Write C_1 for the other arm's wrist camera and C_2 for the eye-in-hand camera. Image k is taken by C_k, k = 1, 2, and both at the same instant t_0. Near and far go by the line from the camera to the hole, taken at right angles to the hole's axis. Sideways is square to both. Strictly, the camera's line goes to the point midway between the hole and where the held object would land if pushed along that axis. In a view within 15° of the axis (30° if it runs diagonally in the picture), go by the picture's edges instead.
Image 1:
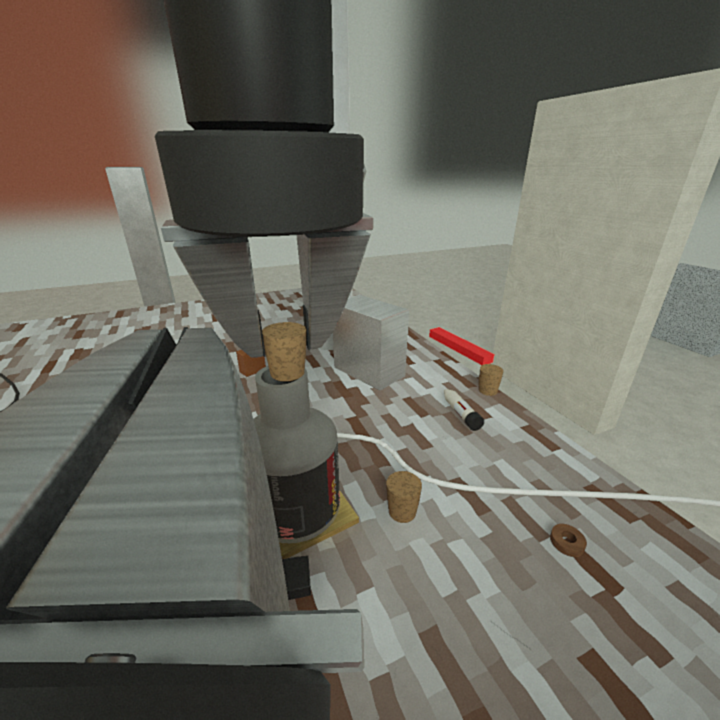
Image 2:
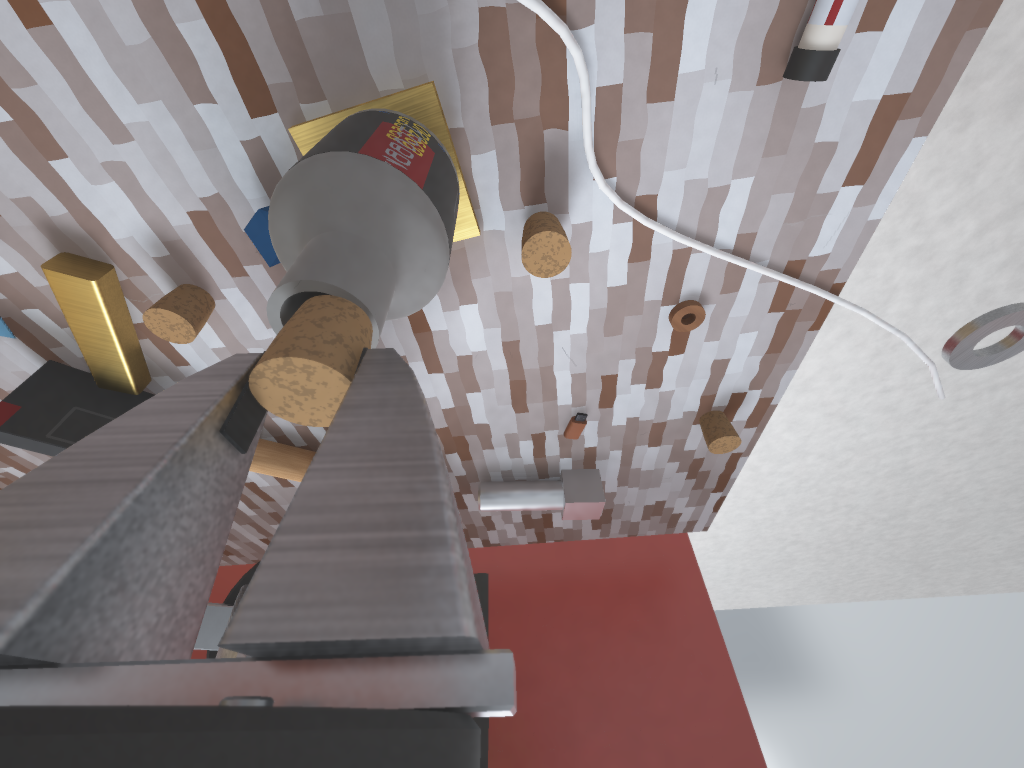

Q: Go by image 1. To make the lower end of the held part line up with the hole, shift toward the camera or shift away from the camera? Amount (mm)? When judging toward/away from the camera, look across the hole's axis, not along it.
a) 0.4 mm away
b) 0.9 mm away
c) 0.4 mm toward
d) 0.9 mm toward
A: d
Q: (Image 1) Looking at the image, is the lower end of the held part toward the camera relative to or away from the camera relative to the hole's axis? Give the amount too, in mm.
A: 0.9 mm away
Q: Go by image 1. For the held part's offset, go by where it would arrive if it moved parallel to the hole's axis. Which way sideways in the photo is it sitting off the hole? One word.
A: right
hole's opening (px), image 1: [281, 374]
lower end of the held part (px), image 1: [287, 372]
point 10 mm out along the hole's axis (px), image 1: [279, 358]
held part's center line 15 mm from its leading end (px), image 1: [285, 347]
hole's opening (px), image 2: [324, 326]
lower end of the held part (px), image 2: [336, 324]
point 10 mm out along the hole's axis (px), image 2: [312, 351]
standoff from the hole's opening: 0.3 mm
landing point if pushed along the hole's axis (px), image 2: [336, 324]
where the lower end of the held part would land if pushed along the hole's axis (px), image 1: [287, 373]
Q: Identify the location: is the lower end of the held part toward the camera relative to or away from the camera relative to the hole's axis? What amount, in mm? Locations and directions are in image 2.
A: 2.6 mm toward
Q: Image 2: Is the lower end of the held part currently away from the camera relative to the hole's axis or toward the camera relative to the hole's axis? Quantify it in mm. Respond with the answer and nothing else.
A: 2.6 mm toward
